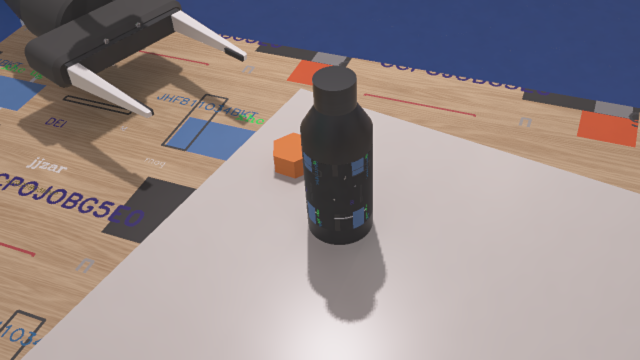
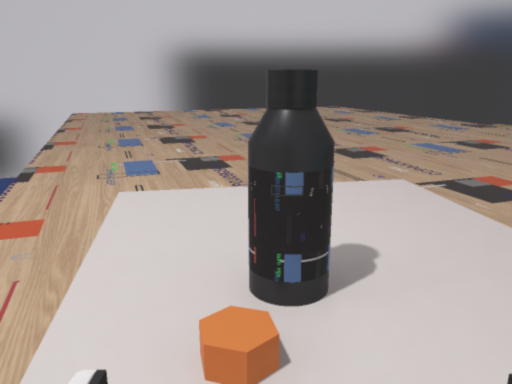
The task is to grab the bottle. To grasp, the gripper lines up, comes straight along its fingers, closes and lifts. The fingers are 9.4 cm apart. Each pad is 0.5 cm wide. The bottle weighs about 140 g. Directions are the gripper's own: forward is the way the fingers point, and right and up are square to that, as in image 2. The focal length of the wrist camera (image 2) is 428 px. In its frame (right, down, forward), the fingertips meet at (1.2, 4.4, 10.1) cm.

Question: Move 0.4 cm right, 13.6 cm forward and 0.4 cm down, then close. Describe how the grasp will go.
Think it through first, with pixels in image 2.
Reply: Open fingertips: (202, 215) and (375, 215)
Their height above the table: 5.1 cm
Way in: clear.
The fingers overlap it by 0.7 cm from their tips.
They meet a corner or a slope.
That's too steep for friction to hold.
Answer: It slips out as the fingers close.
